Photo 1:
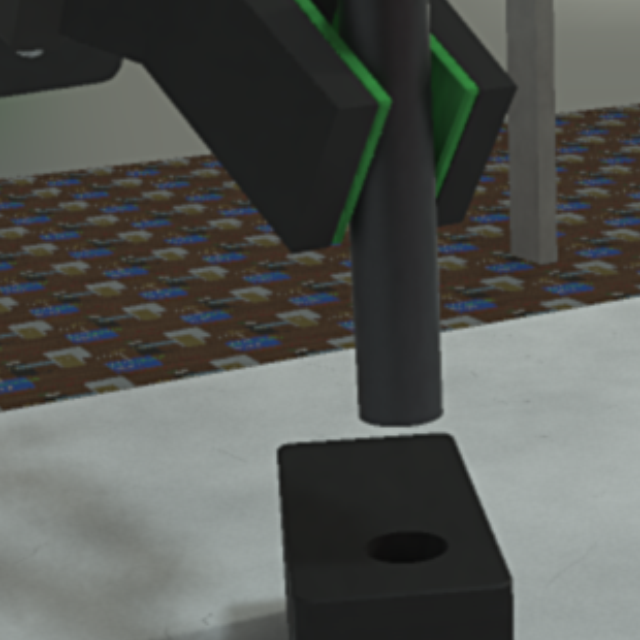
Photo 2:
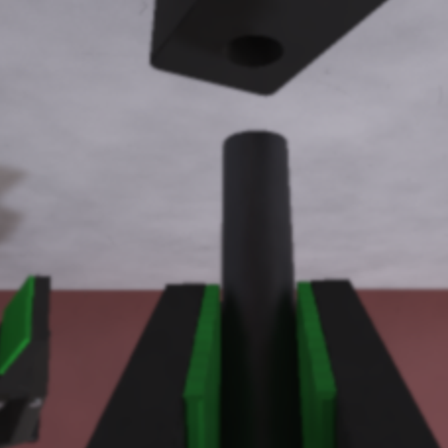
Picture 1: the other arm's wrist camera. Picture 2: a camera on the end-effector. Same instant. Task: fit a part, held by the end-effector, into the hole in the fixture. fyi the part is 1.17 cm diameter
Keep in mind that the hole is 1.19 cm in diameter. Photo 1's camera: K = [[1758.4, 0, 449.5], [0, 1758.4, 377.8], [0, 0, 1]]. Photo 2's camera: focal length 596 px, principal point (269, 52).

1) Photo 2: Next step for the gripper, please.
It's lined up and straight, so guide it straight in.
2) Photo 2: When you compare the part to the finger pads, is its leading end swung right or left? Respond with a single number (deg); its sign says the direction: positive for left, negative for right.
0
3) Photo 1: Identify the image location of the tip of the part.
(400, 414)
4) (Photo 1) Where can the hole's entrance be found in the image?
(406, 547)
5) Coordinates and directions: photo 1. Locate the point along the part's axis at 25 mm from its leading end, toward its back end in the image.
(393, 235)
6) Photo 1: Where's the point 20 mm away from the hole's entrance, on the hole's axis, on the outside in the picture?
(400, 411)
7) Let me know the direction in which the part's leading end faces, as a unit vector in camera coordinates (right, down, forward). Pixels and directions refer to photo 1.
[0.03, 0.96, 0.28]
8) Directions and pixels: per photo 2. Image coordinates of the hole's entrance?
(253, 51)
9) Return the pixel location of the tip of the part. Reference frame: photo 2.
(255, 144)
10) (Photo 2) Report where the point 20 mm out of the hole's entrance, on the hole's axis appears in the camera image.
(255, 145)
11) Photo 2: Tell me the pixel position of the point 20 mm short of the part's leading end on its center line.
(257, 258)
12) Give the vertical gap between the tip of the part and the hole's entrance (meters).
0.020
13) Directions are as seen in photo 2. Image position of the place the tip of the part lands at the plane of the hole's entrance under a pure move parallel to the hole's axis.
(253, 51)
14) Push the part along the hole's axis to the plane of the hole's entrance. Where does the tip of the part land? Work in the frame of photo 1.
(406, 547)
